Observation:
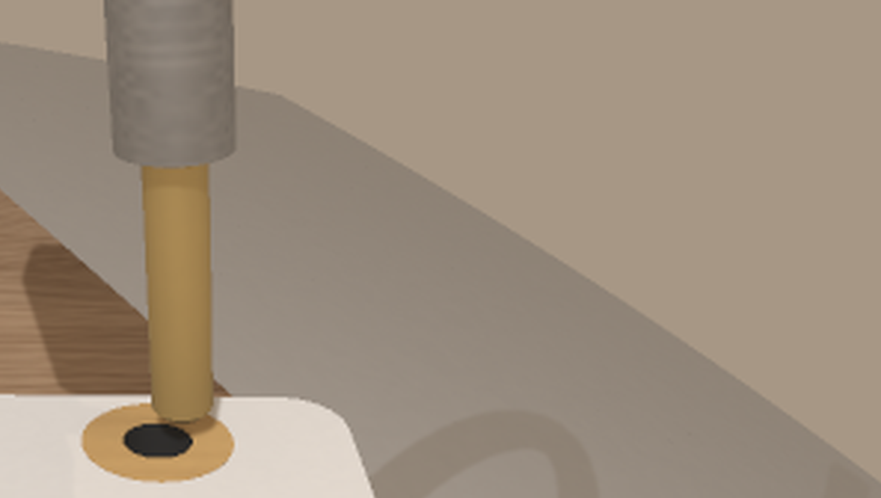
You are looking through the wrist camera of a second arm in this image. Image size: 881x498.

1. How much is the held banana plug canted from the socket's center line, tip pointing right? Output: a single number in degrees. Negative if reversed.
4
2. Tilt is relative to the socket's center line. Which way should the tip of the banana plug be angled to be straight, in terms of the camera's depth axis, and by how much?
Toward the camera, 2°
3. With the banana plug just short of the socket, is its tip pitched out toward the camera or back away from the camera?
Back away from the camera
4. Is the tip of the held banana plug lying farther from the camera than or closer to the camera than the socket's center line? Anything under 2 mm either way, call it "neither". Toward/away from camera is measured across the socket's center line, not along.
neither
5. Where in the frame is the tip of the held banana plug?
[182, 412]
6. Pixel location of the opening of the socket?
[157, 440]
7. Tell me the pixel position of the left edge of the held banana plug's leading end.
[161, 412]
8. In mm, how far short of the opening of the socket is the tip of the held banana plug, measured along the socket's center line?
1.9 mm
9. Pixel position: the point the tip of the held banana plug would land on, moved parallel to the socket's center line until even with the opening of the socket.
[181, 438]
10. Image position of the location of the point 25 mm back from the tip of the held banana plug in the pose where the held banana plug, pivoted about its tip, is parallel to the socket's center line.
[198, 28]
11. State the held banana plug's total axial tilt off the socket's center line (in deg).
4°
